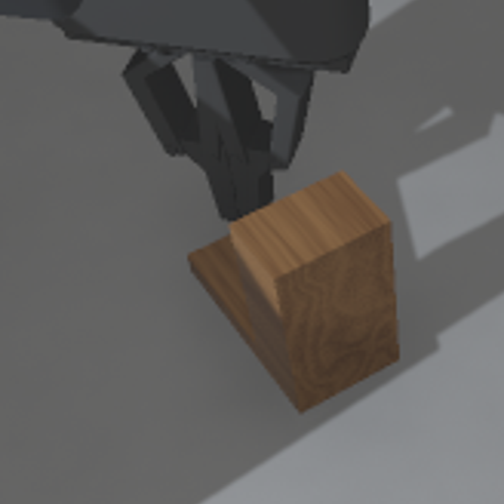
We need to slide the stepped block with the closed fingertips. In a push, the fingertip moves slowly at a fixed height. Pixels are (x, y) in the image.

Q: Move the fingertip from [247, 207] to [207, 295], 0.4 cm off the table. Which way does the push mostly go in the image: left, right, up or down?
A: down

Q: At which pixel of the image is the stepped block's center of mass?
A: [309, 293]

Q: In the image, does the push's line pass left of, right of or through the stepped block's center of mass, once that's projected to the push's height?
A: Left of it

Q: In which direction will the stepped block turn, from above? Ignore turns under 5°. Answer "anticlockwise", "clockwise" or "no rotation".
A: anticlockwise
